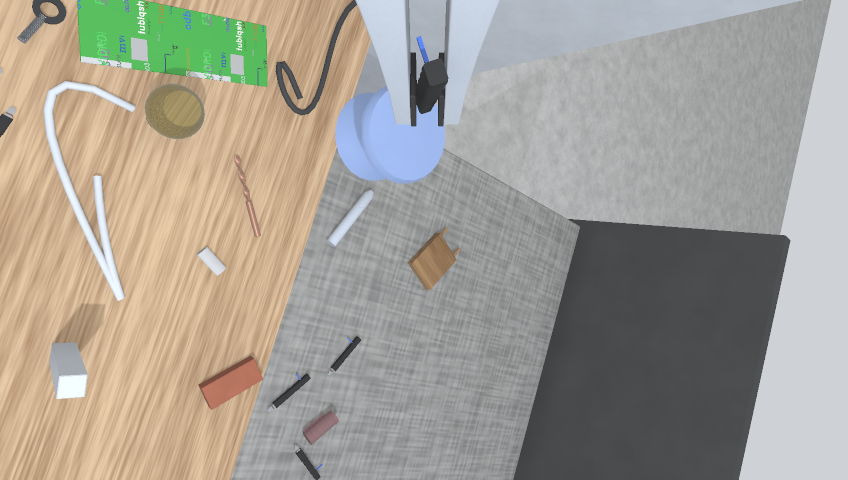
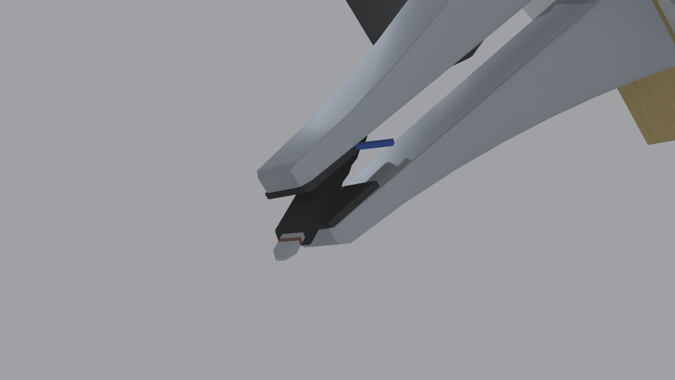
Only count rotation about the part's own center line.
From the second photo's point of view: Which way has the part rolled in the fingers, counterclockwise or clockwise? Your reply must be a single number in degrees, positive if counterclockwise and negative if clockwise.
-19
